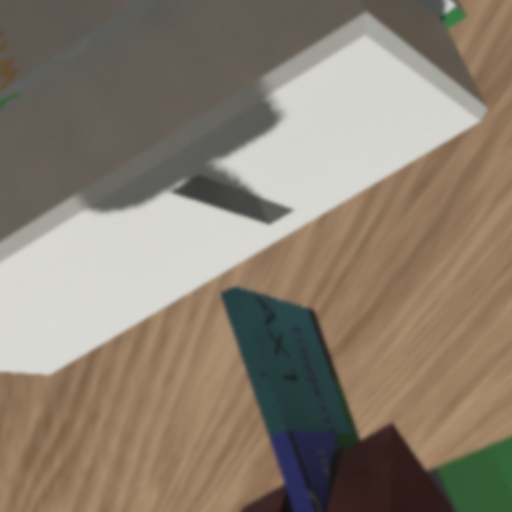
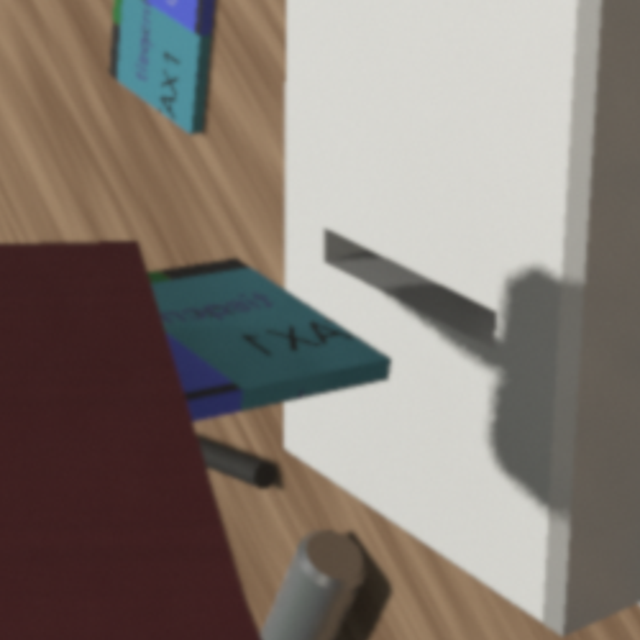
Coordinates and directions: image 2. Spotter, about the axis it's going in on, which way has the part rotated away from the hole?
Clockwise

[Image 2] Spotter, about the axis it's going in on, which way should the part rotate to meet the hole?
Counterclockwise

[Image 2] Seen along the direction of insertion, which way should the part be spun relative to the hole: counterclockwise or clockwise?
It should be spun counterclockwise.

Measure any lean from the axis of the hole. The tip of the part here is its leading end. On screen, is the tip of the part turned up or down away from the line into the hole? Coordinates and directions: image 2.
down

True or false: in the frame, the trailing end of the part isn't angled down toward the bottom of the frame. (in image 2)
True

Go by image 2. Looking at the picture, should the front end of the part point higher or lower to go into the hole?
higher

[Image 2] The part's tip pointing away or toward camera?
away

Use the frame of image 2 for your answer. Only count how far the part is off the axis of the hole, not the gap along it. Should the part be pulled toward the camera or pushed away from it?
pushed
